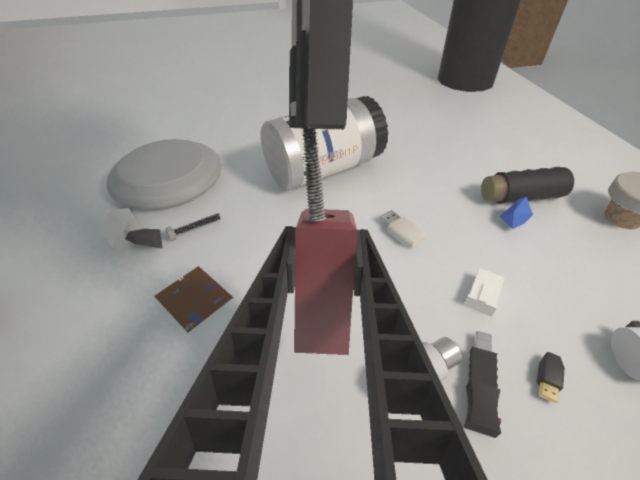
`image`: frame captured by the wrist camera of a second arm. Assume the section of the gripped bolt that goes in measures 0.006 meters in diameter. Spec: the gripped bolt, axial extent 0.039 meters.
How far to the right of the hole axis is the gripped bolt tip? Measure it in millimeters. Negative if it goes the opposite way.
-3.0
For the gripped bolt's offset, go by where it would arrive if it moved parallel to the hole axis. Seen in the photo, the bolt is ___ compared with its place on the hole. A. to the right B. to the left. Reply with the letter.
B
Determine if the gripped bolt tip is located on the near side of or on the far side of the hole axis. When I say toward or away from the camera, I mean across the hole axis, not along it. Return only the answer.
near side
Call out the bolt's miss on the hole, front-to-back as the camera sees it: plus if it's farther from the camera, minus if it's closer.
-8.9 mm
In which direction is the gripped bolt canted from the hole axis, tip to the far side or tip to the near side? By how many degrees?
near side, 1°
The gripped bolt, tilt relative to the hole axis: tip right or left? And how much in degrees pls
right, 7°
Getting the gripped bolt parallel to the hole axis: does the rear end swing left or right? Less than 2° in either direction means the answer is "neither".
right
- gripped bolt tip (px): (317, 219)
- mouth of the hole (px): (325, 216)
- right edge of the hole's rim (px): (334, 216)
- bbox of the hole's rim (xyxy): [316, 213, 334, 218]
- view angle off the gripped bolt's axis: 77°
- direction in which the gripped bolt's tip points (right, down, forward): [0.09, 0.96, 0.28]
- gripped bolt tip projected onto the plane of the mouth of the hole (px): (317, 221)
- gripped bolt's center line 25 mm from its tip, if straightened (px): (319, 146)
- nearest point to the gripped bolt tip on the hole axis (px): (325, 214)
